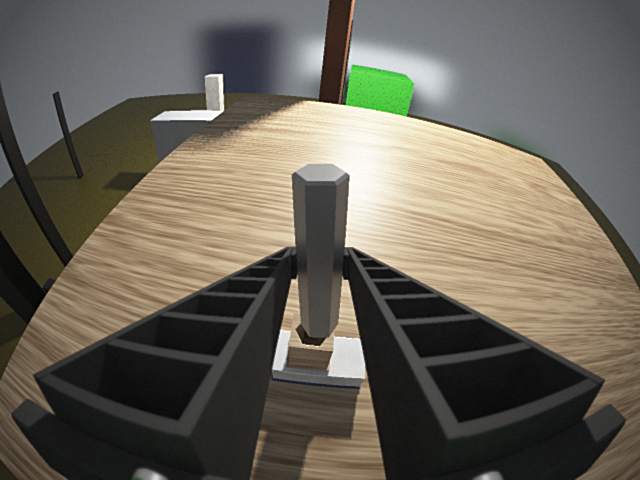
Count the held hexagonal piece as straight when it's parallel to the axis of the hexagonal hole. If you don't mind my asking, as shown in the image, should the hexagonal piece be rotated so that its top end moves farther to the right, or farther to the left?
Its top end should move 6° farther to the right.
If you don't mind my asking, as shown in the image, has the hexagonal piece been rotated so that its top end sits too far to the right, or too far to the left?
Its top end sits 6° too far to the left.
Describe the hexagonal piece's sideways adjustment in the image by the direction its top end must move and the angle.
Right, 6°
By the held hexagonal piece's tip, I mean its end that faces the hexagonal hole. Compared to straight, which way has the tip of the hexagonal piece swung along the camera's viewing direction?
Toward the camera
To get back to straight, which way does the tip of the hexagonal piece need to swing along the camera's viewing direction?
Away from the camera
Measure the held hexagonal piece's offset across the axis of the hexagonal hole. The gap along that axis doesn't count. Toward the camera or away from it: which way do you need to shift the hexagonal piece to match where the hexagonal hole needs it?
Away
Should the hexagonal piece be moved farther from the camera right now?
Yes
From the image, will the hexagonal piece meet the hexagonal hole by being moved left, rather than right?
Yes
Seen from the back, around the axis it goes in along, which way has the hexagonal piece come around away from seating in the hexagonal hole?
Counterclockwise
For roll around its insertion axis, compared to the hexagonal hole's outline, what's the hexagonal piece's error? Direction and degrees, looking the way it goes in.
Counterclockwise 4°
